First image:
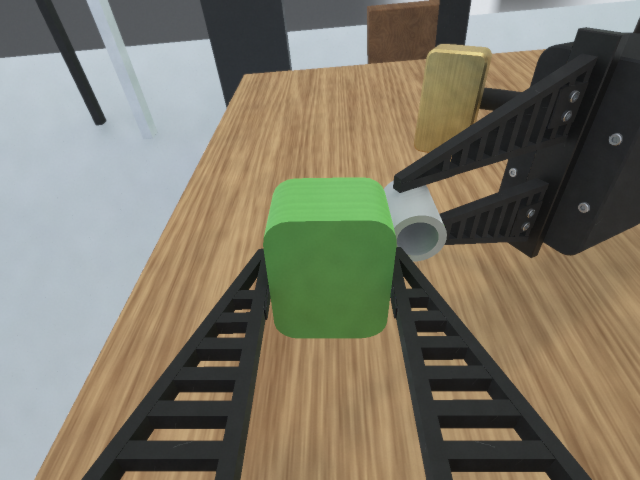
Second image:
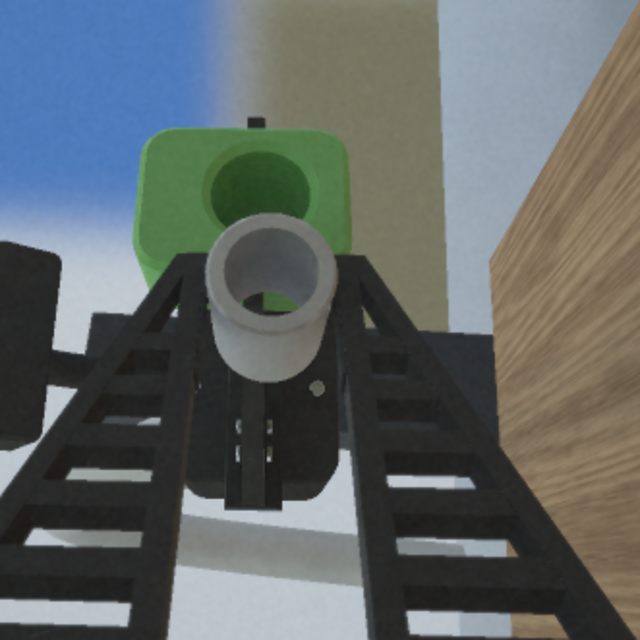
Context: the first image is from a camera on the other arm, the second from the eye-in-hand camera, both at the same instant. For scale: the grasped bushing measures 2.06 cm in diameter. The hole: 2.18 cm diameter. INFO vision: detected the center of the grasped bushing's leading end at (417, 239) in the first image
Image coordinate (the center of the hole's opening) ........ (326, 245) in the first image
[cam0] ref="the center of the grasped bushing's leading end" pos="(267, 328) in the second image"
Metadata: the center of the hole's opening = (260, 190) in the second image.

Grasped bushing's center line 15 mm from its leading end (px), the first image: (410, 216)
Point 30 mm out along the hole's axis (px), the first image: (326, 200)
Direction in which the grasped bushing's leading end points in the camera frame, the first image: [-0.01, 0.60, -0.80]
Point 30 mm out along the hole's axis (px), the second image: (260, 110)
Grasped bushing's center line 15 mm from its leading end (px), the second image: (269, 301)
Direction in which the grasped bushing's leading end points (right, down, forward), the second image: [0.01, 0.44, 0.90]
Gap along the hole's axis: 5.1 mm
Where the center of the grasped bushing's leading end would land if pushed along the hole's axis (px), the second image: (267, 336)
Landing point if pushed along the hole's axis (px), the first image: (420, 248)
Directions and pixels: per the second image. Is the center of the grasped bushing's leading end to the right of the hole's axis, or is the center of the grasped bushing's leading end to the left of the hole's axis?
Right
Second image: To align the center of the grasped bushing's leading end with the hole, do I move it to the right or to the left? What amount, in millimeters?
1.9 mm left
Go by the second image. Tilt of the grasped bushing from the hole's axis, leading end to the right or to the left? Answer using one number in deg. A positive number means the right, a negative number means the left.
0
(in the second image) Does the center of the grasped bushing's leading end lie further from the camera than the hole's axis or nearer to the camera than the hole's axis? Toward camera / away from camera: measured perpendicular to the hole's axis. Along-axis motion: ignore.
Nearer
